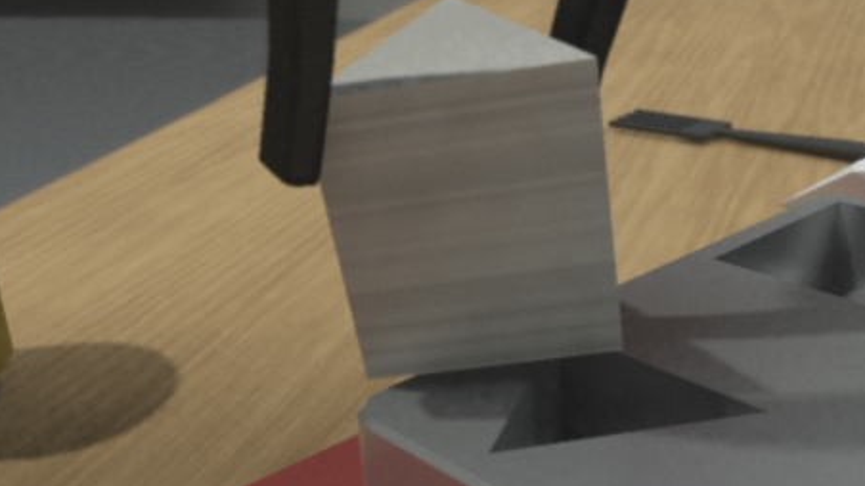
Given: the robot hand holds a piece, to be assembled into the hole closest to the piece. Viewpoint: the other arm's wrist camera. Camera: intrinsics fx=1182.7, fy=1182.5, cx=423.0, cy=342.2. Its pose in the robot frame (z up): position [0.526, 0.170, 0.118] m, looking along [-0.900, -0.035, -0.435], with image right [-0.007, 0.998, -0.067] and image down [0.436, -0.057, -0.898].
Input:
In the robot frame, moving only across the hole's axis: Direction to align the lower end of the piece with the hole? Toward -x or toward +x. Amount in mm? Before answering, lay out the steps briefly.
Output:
Move to the right ≈ 17.7 mm, along [0.08, 1.00, 0.00]
Move further from the camera ≈ -16.5 mm, along [-1.00, 0.08, 0.00]
x: 17.7 × 0.08 + -16.5 × -1.0 = 17.9 mm
=> +x, 17.9 mm
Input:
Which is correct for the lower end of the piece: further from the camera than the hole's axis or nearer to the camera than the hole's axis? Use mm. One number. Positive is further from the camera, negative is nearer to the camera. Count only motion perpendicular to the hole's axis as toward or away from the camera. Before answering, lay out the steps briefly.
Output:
Lower end at (492, 323), hole at (604, 394)
Gap along the axis ≈ 4.9 mm
Pushed straight in, it lands at (493, 349)
Its miss has a component of 46.4 px further from the camera
Scale that way ≈ 2.82 px/mm
Offset = 46.4 / 2.82 = 16.5 mm
=> +16.5
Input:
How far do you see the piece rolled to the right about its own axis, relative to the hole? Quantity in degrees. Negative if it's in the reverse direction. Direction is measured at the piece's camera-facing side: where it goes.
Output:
-13
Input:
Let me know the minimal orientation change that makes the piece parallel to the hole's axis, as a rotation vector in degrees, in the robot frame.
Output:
[-6, -9, 0]
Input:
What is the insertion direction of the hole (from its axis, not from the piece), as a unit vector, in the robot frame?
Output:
[0.00, 0.00, -1.00]
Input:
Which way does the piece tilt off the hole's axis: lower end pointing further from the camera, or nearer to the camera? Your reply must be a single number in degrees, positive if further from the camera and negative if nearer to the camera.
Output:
+9
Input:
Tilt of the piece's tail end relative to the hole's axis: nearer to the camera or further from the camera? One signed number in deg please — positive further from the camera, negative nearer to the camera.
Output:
-9
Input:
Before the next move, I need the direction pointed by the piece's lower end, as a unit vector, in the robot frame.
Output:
[-0.15, 0.10, -0.98]
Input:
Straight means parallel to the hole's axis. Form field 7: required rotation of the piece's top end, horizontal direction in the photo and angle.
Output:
Right, 5°
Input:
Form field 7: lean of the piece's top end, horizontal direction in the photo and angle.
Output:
Left, 5°
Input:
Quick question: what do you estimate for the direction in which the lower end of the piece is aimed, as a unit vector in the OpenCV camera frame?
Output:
[0.17, 0.81, 0.56]
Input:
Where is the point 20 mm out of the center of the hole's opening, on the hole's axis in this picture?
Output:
(604, 276)
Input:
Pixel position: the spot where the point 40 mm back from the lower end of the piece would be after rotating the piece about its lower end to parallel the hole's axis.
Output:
(481, 88)
